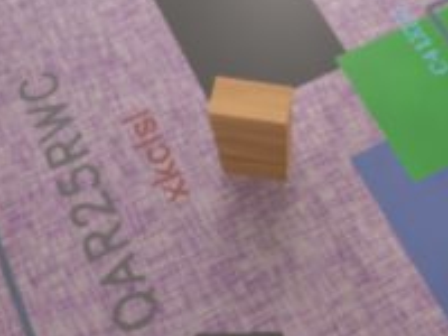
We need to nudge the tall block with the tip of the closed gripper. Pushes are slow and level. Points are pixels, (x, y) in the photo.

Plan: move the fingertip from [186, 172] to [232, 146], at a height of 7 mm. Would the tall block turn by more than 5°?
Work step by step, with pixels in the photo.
In the photo, it goes mostly right.
The center of mass is at [254, 133]. Projected to the push's height, it's at [256, 156].
The push's line passes above the center of mass.
Pushing right, above the center of mass, turns it clockwise.
Answer: Yes
